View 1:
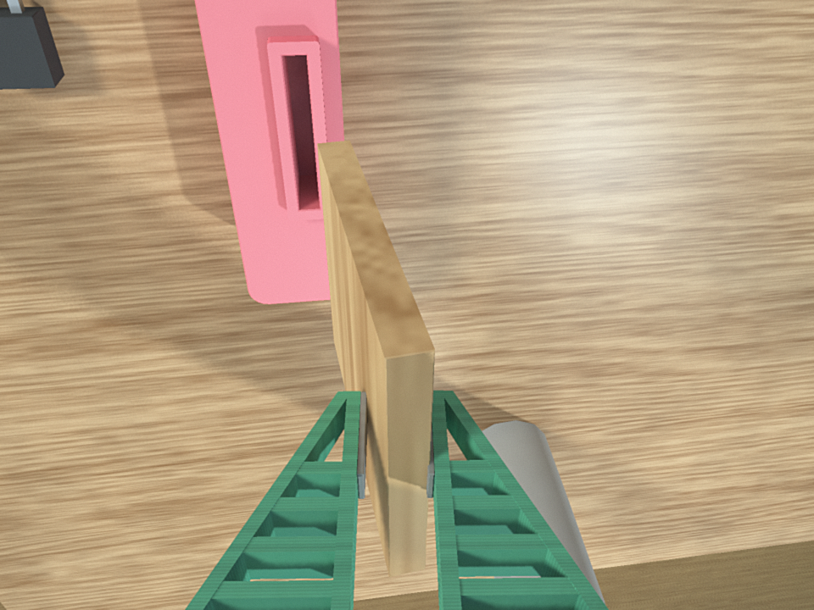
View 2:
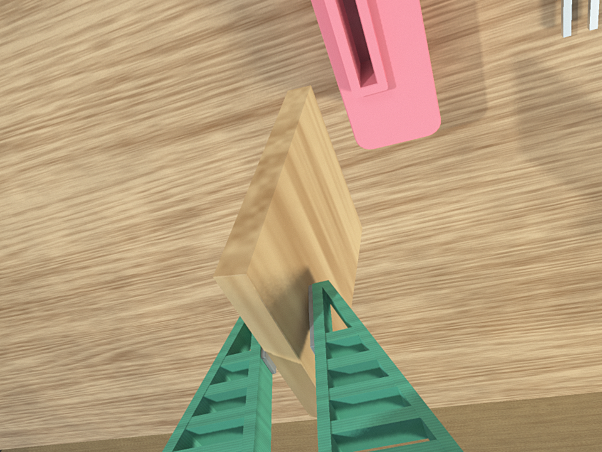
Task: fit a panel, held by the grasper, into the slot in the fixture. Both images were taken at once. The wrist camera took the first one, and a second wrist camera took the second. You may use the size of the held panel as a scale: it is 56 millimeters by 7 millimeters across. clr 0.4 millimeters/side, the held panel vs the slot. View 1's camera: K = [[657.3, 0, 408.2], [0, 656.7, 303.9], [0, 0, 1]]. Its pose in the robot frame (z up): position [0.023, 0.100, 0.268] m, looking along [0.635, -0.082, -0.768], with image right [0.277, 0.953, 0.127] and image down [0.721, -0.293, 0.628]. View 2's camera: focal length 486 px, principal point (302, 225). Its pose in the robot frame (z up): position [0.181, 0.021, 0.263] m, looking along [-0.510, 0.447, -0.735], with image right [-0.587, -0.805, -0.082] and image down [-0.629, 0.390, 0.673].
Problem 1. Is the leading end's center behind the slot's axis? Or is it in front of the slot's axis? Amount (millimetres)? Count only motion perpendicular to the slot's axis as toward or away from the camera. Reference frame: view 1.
10.4 mm in front
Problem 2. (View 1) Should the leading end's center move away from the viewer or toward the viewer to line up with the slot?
away
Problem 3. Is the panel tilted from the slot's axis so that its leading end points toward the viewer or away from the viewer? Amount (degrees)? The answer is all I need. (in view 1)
0.9° away
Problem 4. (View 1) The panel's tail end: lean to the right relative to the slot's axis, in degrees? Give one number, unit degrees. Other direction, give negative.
+6.4
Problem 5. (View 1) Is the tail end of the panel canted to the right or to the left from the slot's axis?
right
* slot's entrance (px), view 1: (302, 138)
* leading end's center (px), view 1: (340, 250)
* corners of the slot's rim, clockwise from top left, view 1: (281, 56), (306, 55), (320, 209), (298, 210)
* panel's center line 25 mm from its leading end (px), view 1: (359, 315)
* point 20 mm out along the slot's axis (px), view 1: (302, 165)
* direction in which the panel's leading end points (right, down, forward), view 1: [-0.24, -0.61, 0.76]
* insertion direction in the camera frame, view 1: [-0.13, -0.63, 0.77]
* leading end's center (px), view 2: (329, 166)
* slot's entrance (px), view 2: (352, 26)
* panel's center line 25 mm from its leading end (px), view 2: (316, 221)
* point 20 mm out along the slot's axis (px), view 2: (352, 45)
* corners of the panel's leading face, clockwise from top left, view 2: (287, 90), (311, 84), (362, 227), (343, 229)
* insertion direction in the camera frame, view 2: [0.08, -0.67, 0.74]
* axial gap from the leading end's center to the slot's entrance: 84.3 mm
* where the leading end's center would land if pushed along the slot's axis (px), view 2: (337, 54)
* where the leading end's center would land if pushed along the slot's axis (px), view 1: (328, 109)
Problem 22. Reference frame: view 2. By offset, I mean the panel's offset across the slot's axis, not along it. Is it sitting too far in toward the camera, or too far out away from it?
Too far out away from it
